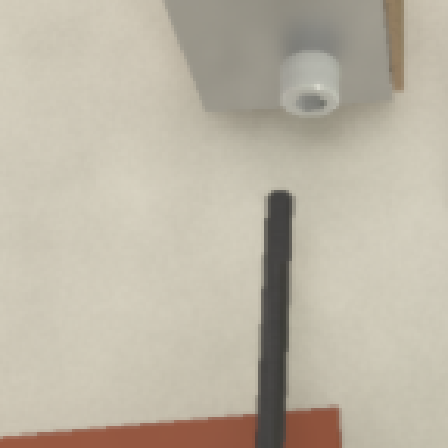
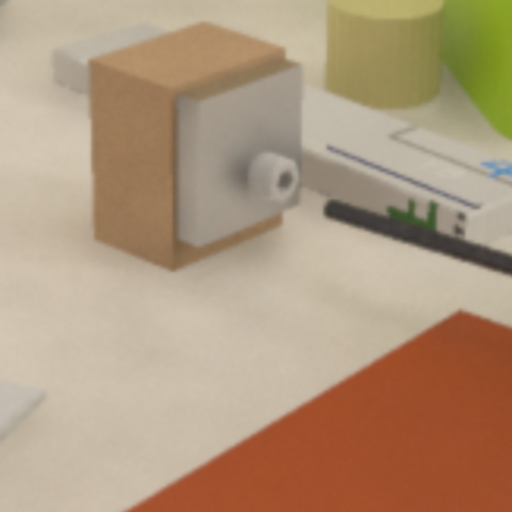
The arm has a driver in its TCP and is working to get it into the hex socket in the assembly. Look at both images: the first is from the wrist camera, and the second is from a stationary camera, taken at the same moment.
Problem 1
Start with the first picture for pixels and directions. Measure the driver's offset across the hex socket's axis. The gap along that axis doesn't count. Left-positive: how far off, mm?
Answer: 3.3 mm

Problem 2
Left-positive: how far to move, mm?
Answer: -3.3 mm

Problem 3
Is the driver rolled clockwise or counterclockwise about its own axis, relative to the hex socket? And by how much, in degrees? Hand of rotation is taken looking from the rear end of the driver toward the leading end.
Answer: Unclear from this view: somewhere between 15.0 deg clockwise and 23.0 deg counterclockwise. A closer look or another angle would help.

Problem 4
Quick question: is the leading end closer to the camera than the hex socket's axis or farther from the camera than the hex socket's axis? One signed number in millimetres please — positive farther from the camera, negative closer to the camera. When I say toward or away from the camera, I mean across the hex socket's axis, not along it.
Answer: 0.5

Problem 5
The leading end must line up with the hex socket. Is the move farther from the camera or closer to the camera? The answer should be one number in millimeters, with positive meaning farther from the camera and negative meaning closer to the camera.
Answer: -0.5

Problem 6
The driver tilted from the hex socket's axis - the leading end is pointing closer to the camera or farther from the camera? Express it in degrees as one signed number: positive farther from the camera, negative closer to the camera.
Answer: 2.9

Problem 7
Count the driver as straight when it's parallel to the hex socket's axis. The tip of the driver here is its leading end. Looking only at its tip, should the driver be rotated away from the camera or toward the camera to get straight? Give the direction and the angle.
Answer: Toward the camera, 2.9°

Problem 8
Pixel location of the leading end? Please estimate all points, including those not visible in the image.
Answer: [280, 194]

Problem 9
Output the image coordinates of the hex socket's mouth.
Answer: [310, 103]

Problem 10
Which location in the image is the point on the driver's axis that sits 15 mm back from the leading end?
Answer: [275, 307]

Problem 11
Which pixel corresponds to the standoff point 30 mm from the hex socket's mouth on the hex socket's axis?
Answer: [303, 329]

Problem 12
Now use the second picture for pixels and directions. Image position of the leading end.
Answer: [328, 208]

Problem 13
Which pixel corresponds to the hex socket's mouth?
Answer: [285, 181]

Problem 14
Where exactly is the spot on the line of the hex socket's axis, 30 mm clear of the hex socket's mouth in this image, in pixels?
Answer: [425, 233]

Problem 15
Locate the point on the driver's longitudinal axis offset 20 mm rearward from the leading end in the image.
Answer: [424, 238]

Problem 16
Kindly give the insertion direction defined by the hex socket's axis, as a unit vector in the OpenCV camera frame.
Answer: [-0.78, -0.37, 0.51]

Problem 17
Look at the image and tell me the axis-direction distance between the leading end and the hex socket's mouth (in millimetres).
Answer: 12.4

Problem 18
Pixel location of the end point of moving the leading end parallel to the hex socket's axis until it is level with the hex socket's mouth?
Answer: [271, 187]

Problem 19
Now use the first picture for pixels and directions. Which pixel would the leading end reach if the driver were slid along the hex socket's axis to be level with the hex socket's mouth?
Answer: [283, 105]

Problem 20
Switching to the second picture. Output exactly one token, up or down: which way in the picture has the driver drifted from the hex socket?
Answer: down
